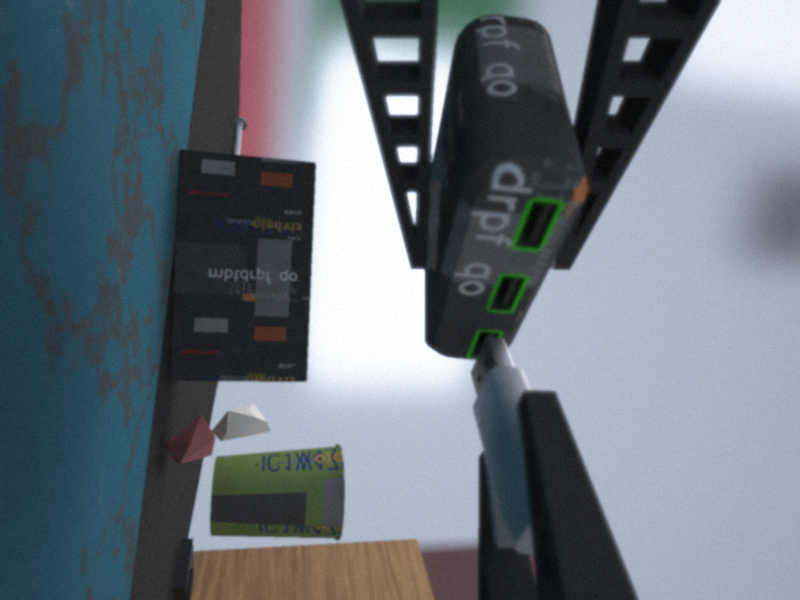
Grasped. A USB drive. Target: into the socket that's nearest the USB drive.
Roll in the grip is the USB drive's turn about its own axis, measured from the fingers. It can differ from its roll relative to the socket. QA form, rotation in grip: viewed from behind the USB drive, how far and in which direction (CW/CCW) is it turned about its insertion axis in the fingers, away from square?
8.5° CW
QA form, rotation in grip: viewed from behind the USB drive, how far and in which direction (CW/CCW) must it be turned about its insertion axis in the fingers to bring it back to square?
8.5° CCW
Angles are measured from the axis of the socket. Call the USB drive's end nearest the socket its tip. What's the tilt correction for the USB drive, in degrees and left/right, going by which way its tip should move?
9.1° right
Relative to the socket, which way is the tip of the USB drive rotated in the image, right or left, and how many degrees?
Left, 9.1 degrees
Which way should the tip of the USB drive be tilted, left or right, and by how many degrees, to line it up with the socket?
Right, 9.1 degrees
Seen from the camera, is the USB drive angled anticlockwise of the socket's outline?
No
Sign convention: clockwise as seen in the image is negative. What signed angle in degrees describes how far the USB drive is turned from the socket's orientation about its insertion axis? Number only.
-9.6
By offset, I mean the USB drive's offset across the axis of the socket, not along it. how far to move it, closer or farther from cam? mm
farther, 1.7 mm
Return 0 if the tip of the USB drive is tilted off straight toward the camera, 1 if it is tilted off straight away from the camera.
1
